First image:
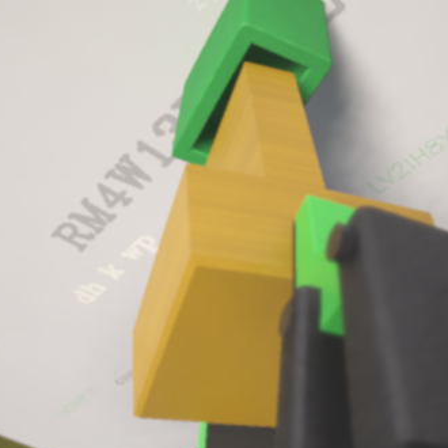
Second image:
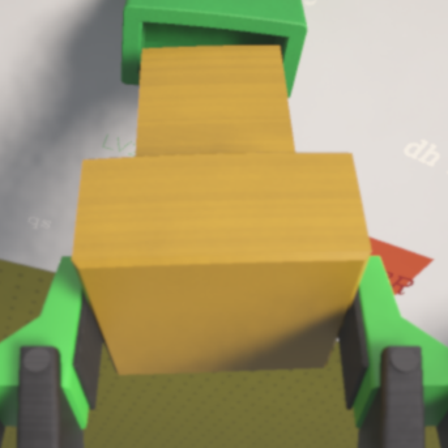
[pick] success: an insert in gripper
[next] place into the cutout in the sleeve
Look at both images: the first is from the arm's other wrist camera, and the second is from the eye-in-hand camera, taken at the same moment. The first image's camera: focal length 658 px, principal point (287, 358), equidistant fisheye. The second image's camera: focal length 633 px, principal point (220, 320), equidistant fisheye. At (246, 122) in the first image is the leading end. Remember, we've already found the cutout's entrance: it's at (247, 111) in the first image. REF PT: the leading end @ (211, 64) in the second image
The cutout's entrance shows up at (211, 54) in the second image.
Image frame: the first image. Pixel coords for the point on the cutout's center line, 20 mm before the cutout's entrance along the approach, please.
(244, 159)

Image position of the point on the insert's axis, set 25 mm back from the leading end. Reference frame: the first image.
(257, 186)

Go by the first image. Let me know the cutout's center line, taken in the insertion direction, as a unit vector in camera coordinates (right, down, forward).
[-0.02, -0.83, 0.55]

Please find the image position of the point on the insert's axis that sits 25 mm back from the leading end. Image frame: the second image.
(214, 136)

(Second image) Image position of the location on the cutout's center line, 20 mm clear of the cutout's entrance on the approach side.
(210, 99)

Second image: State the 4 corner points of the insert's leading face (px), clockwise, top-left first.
(142, 49), (279, 45), (276, 81), (146, 85)

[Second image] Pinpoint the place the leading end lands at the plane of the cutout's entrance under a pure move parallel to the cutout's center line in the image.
(211, 54)

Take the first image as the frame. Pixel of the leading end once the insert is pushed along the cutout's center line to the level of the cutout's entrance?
(247, 110)

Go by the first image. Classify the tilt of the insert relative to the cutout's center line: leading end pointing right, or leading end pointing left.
Left

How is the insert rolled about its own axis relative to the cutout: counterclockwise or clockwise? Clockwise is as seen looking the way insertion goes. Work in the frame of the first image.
Counterclockwise

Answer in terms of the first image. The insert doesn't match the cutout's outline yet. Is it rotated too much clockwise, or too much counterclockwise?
It's rotated too much counterclockwise.

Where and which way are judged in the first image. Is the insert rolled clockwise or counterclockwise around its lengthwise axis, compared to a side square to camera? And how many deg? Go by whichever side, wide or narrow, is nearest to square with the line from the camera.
26° clockwise
